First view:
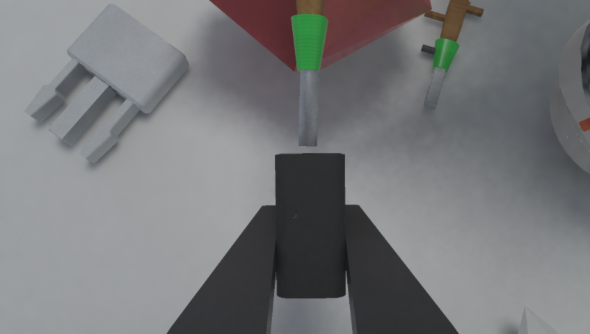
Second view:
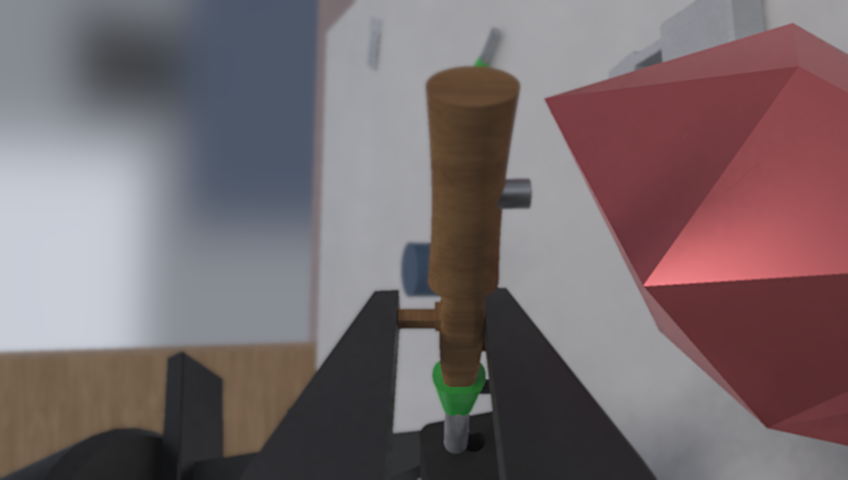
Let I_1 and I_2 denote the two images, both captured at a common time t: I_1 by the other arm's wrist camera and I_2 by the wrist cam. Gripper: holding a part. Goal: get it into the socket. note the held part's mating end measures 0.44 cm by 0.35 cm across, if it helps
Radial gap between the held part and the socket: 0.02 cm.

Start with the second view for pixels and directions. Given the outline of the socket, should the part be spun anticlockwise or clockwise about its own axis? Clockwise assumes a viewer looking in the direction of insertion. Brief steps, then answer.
Across its tip, its midline runs from (444, 443) to (467, 442)
Matched to the socket, that would run from (444, 445) to (466, 440)
So it's rolled about 11° clockwise
=> Anticlockwise

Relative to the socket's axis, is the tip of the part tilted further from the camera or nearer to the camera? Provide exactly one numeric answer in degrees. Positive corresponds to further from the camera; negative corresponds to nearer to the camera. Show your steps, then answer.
Tip at (455, 443)
50 mm back along its center line: (463, 281)
If it were straight, that would be at (464, 270)
The difference has a component of 11.1 px nearer to the camera
At about 5.49 px/mm, that's 11.1 / 5.49 = 2.0 mm
Its back end leans asin(2.0 / 50) = 2° that way, so its tip points further from the camera
=> 2

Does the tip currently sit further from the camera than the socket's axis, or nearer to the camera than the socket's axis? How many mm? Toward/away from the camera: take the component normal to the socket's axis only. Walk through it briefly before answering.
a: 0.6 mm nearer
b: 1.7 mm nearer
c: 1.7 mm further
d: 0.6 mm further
The second view: tip at (455, 443), socket at (472, 440)
The first view: tip at (306, 146), socket at (303, 154)
Let g be the gap along the axis, d the offset away from the second view's camera, and s the offset to the right in the second view
s ≈ -3.3 mm
In the second view it looks -0.8 mm out along the axis: 0.47 g + 0.88 d + 0.02 s = -0.8
In the first view it looks 1.6 mm out along the axis: 1.0 g + 0.02 s = 1.6
Solving: g = 1.7 mm, d = -1.7 mm
=> b

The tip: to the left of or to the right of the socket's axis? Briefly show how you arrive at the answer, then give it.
Tip at (455, 443), socket at (472, 440)
Gap along the axis ≈ 1.7 mm
Pushed straight in, it lands at (455, 447)
Its miss has a component of 16.9 px to the left
Scale that way ≈ 5.19 px/mm
Offset = 16.9 / 5.19 = 3.3 mm
=> Left

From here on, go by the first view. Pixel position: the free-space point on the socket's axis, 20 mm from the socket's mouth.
(302, 57)

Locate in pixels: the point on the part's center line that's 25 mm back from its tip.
(309, 20)

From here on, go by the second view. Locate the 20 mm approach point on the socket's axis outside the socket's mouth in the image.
(477, 384)

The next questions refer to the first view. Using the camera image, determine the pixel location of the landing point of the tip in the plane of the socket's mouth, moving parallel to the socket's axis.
(306, 154)
